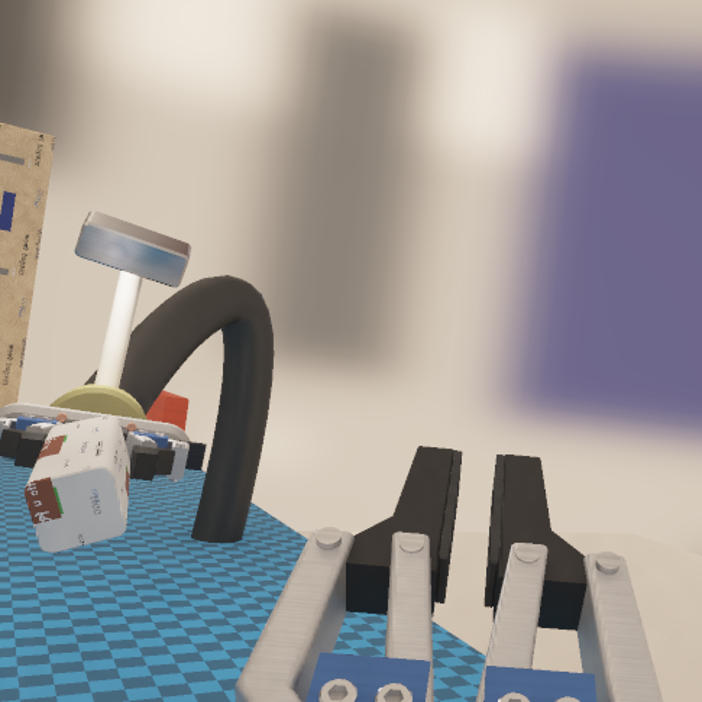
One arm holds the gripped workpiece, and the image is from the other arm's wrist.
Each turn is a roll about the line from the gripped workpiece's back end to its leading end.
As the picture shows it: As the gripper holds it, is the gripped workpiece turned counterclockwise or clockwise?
Counterclockwise
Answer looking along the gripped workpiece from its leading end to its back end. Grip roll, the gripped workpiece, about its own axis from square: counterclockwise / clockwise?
Counterclockwise
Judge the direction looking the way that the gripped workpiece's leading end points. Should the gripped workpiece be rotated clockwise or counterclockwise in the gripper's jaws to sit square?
Counterclockwise
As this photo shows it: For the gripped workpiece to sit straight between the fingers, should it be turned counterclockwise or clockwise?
Clockwise
